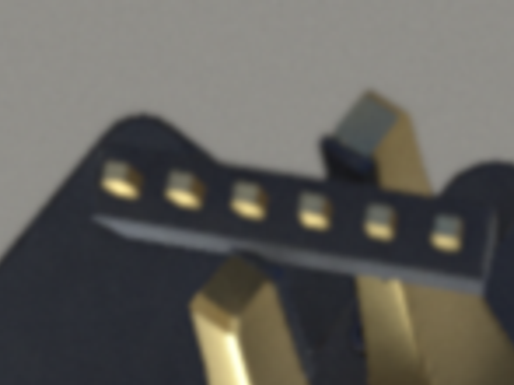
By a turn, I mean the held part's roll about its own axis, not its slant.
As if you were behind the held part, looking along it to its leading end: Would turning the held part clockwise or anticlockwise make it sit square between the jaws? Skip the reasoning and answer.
Anticlockwise

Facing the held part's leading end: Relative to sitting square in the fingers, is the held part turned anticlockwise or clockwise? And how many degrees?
Anticlockwise, 27.4 degrees

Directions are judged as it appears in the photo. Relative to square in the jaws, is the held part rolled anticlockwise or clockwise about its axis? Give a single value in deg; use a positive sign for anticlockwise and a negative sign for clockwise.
27.4

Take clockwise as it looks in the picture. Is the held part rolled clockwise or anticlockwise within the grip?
Anticlockwise
